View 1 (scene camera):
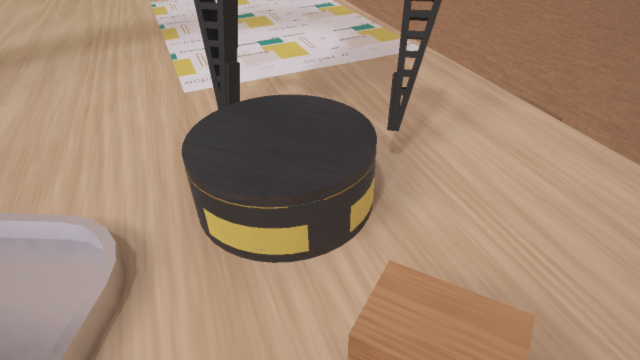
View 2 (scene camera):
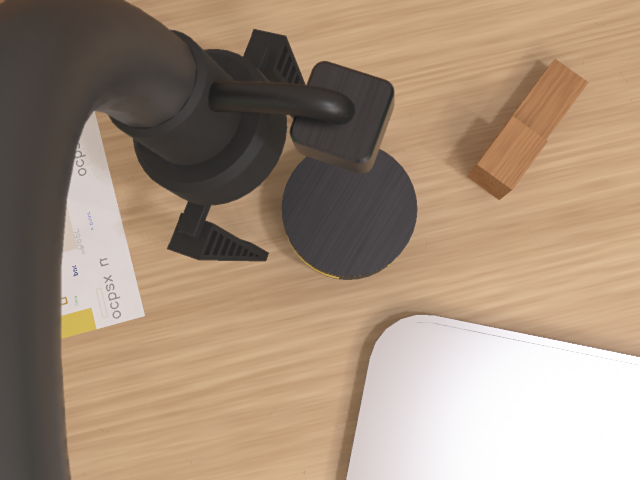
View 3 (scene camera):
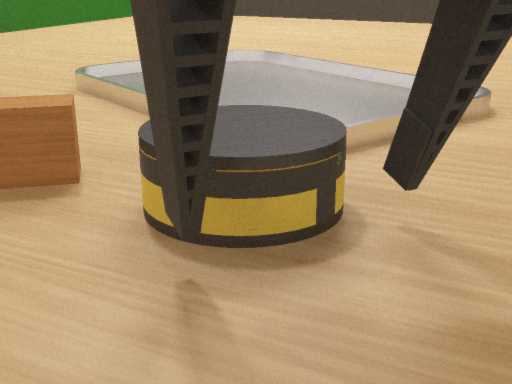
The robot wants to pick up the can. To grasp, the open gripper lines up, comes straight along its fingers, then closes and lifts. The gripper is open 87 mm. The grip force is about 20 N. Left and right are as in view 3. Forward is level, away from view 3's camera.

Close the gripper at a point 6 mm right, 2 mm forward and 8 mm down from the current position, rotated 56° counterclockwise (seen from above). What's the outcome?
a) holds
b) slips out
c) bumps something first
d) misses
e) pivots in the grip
c
